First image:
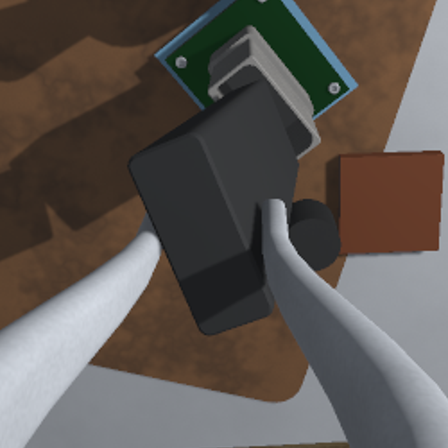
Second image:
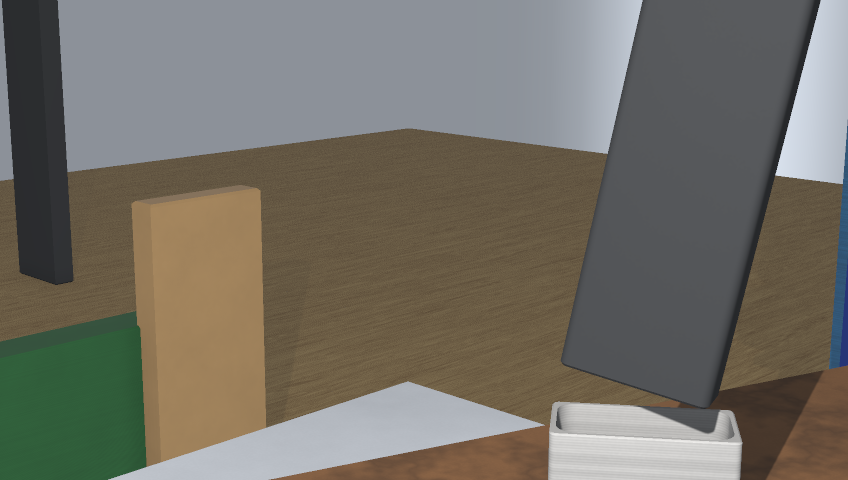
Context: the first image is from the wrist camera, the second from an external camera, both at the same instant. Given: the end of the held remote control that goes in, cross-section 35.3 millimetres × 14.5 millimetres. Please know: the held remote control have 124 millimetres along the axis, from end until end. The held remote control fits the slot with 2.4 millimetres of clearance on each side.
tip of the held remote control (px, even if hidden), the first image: (264, 130)
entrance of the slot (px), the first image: (265, 117)
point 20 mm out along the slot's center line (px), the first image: (266, 132)
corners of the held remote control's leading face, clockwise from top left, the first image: (229, 93), (263, 79), (298, 166), (265, 179)
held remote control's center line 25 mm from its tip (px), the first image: (257, 142)
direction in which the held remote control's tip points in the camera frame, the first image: [0.10, -0.17, 0.98]
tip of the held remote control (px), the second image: (638, 380)
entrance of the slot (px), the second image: (643, 421)
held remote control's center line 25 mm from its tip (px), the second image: (663, 277)
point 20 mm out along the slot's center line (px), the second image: (647, 338)
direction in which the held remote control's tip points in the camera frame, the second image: [-0.19, 0.96, 0.23]
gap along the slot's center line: 9.3 mm
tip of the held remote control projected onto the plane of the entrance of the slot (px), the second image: (636, 418)
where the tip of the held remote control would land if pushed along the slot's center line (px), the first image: (263, 123)

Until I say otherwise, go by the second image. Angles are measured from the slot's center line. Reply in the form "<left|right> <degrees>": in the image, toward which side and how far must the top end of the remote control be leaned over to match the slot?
left 11

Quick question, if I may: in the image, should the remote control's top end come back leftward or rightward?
It should come back 11° leftward.

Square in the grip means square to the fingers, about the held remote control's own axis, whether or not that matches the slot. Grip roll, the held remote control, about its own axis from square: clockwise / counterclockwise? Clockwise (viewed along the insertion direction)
counterclockwise

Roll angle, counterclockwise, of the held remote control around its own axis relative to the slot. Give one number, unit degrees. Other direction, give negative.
-16

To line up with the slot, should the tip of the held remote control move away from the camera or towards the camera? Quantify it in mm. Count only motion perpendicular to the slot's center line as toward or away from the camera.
1.8 mm towards

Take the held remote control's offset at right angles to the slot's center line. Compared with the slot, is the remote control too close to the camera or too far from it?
Too far

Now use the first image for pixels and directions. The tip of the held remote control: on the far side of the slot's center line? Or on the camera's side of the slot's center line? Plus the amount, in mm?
2.3 mm to the far side

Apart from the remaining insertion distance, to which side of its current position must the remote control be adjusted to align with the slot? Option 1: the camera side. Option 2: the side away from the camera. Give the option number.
1
